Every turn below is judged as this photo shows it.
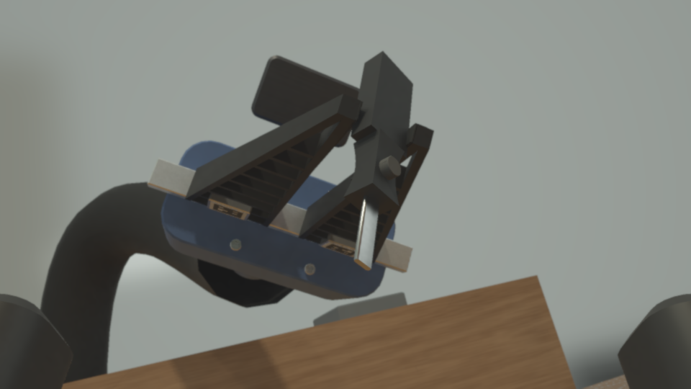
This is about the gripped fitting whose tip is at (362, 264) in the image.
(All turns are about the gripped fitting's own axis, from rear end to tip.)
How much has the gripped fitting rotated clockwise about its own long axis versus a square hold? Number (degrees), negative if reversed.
+26
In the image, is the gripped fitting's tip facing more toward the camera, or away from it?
Toward
